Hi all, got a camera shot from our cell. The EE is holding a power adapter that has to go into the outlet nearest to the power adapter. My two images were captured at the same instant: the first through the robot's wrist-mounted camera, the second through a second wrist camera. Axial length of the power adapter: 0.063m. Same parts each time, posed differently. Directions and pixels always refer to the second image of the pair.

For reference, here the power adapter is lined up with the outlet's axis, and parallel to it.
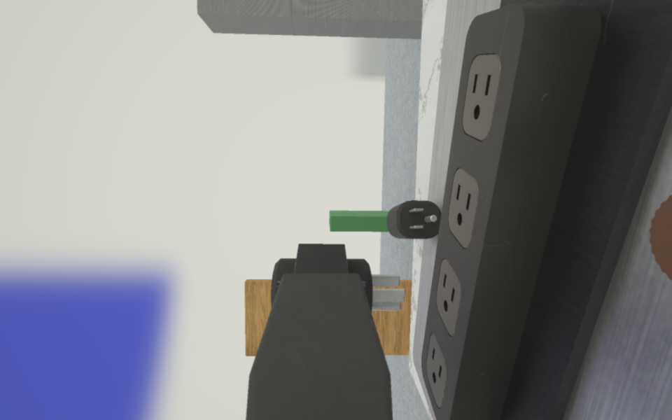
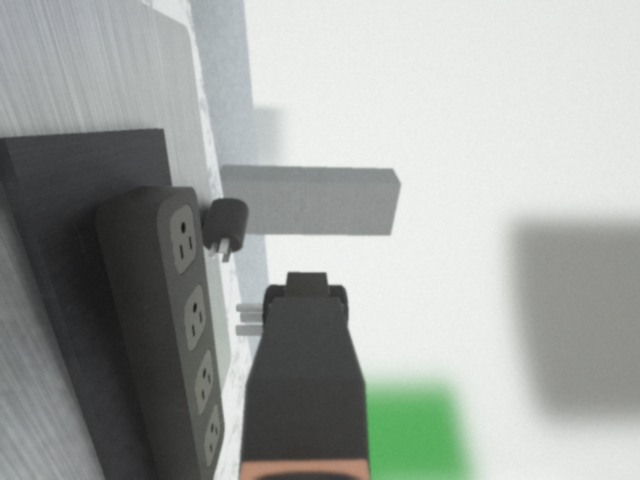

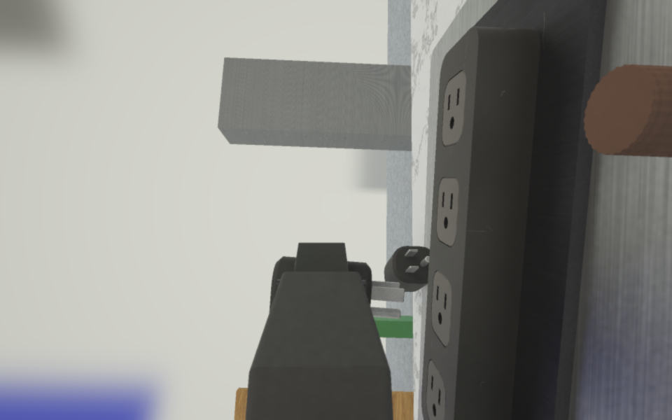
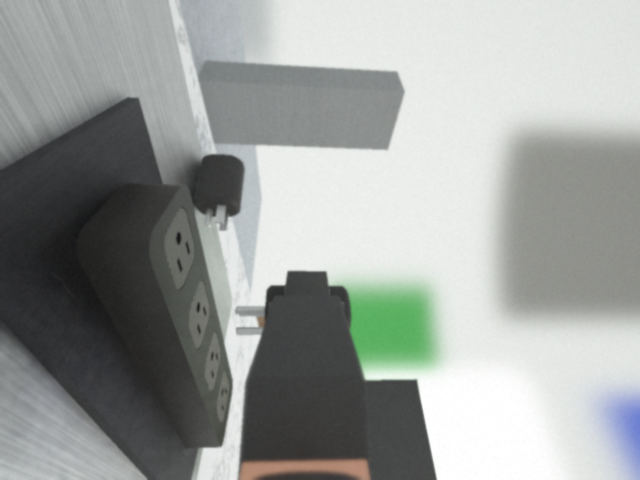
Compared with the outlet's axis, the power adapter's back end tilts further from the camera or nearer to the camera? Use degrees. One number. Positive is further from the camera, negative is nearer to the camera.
3

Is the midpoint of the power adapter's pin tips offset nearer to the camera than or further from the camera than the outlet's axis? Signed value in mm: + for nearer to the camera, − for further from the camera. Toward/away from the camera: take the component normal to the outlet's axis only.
-1.4

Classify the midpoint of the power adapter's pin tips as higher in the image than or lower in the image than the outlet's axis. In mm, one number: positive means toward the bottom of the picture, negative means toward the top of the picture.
1.2

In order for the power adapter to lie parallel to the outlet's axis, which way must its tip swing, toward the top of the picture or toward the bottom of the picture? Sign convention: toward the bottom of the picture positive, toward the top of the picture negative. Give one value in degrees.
0
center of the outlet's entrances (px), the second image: (200, 314)
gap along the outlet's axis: 20.2 mm
